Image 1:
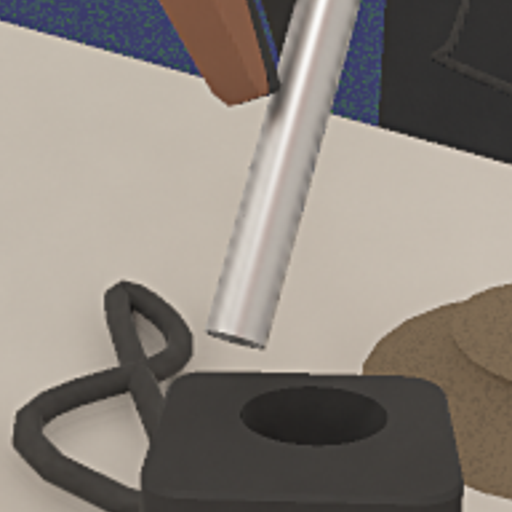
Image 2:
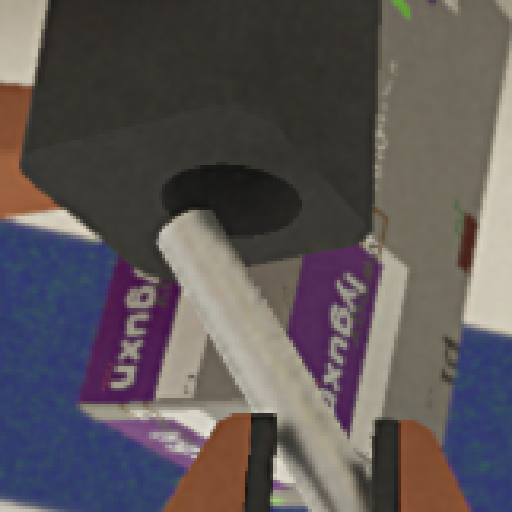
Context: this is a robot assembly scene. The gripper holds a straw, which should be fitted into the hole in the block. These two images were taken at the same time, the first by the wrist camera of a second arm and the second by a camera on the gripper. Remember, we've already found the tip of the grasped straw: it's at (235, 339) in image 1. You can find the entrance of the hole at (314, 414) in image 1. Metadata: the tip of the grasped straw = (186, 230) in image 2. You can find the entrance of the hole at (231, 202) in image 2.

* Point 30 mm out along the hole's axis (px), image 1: (321, 138)
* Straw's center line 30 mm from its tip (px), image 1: (307, 76)
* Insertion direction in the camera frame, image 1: [-0.03, 0.93, 0.37]
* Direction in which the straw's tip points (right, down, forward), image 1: [-0.26, 0.96, -0.12]
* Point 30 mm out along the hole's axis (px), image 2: (209, 448)
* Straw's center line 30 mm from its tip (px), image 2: (321, 459)
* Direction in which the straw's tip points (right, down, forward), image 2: [-0.50, -0.76, 0.42]
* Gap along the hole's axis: 8.3 mm
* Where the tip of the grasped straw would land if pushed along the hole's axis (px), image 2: (193, 164)
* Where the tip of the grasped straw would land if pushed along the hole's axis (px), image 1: (235, 412)

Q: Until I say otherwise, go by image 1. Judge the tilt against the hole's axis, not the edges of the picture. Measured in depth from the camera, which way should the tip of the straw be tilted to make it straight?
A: Away from the camera

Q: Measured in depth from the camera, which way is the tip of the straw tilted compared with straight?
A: Toward the camera

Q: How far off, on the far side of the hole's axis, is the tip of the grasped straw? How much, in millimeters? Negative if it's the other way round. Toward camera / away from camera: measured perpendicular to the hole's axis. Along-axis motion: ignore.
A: 0.5

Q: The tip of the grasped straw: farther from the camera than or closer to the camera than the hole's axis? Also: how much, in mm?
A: Farther, 0.5 mm

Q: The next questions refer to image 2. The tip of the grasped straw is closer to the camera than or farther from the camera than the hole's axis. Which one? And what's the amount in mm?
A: Closer, 7.3 mm

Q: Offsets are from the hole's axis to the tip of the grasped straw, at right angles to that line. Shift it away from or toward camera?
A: Away

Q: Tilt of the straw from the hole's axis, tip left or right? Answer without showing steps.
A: Left
